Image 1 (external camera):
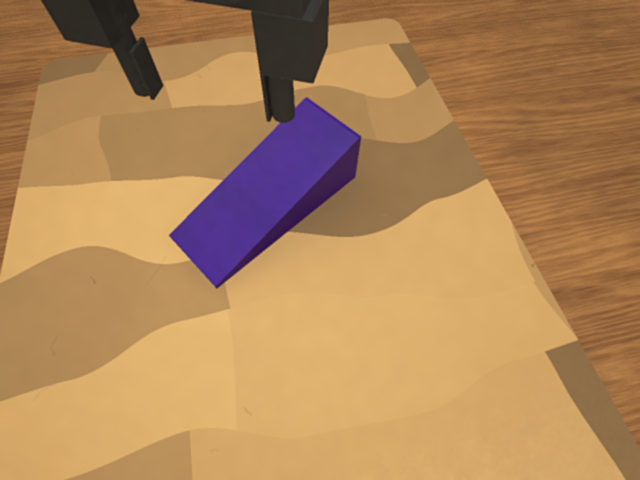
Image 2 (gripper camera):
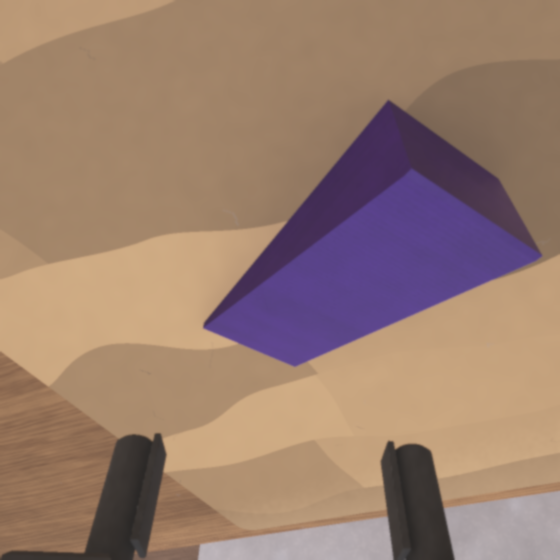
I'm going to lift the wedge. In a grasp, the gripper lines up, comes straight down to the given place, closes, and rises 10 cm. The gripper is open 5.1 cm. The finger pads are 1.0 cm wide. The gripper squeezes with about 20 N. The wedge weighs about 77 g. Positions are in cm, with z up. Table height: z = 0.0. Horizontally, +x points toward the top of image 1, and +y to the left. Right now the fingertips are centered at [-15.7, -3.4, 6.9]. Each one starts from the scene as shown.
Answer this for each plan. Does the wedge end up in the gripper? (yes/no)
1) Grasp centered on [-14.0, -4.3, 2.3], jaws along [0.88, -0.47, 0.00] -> no
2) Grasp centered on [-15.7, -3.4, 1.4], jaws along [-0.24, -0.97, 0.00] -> no
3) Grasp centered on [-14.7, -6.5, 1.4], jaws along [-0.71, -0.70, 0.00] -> yes
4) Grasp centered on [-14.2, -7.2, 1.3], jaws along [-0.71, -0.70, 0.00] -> yes
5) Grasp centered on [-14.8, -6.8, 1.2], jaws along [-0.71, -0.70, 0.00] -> yes
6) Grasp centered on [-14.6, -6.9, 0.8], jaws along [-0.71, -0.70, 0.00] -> yes
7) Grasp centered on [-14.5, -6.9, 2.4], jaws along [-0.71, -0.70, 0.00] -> yes
